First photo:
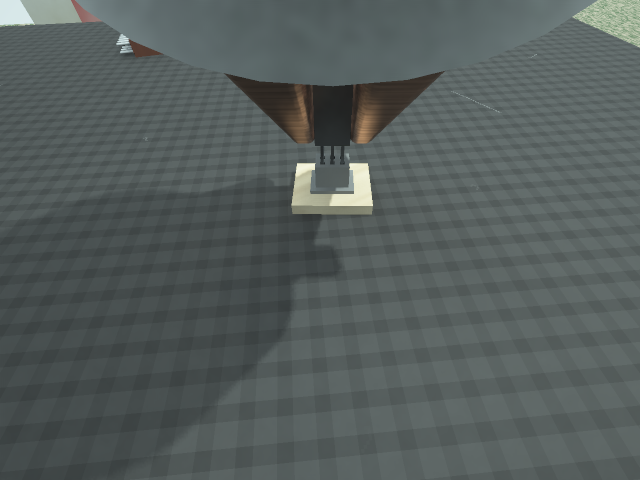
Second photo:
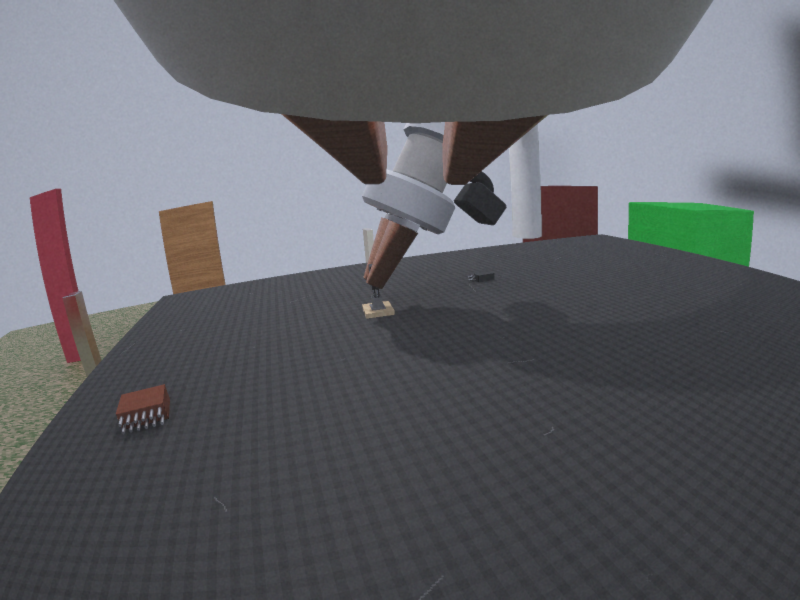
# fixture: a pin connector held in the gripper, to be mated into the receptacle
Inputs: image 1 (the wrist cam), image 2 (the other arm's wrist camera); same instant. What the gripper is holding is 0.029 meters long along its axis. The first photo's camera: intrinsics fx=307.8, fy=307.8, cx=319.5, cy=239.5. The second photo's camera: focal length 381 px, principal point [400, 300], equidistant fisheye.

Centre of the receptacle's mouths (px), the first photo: [332, 160]
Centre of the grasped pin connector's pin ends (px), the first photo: [332, 159]
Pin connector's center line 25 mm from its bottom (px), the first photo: [332, 87]
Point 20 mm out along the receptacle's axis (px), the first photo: [332, 104]
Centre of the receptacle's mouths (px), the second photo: [376, 296]
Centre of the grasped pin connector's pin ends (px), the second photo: [376, 296]
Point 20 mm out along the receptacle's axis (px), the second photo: [374, 274]
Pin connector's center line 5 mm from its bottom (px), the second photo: [376, 290]
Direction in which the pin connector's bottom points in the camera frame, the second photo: [0.07, 0.95, 0.30]
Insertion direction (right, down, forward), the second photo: [0.07, 0.95, 0.30]
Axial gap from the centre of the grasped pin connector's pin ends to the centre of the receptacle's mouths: 0.2 mm
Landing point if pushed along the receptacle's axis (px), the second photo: [376, 296]
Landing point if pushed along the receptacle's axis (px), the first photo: [332, 160]

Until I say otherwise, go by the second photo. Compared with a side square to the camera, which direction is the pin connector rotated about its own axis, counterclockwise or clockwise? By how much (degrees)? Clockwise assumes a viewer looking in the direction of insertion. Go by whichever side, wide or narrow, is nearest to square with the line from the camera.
Unclear from this view: somewhere between 32° clockwise and 20° counterclockwise. I'd look again from closer, or from another side.

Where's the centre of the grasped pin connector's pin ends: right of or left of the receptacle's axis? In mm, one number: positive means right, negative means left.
0.0

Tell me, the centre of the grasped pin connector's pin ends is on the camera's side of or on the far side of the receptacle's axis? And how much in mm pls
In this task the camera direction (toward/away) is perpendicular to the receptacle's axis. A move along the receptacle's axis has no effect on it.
Camera's side, 0.1 mm
